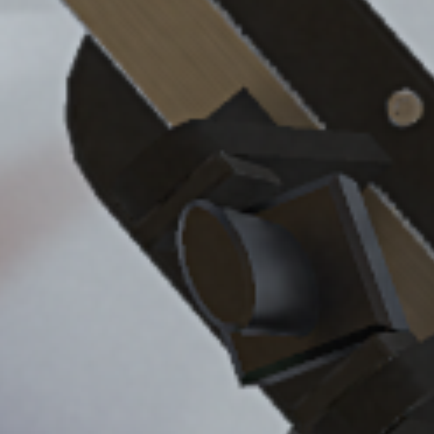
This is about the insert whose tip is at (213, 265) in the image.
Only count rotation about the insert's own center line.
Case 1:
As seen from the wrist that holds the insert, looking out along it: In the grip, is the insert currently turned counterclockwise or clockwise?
Counterclockwise
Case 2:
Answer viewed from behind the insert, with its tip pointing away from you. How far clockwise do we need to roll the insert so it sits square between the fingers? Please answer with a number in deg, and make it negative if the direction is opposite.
20
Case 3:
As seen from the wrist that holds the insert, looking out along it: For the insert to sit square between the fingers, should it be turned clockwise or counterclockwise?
Clockwise
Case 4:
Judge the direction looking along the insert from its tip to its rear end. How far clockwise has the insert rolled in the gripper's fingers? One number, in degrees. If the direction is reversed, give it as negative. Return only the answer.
20
